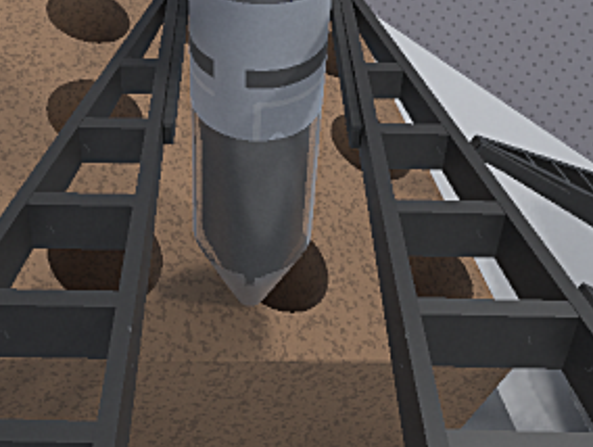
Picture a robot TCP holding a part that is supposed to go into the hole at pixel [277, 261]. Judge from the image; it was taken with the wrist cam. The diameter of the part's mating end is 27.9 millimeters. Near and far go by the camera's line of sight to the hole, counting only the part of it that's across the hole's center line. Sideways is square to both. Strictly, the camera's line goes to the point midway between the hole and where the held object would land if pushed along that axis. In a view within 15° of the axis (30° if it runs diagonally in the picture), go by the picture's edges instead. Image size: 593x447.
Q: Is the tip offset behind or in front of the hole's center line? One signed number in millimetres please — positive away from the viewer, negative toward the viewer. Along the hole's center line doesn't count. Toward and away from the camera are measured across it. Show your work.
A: Tip at [250, 293], hole at [277, 261]
Gap along the axis ≈ 2.7 mm
Pushed straight in, it lands at [246, 300]
Its miss has a component of 49.6 px toward the viewer
Scale that way ≈ 3.0 px/mm
Offset = 49.6 / 3.0 = 16.5 mm
So: -16.5
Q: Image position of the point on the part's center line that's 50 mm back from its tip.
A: [254, 145]
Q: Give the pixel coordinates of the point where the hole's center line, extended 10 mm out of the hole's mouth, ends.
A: [291, 237]
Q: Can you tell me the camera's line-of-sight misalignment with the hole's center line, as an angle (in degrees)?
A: 44°
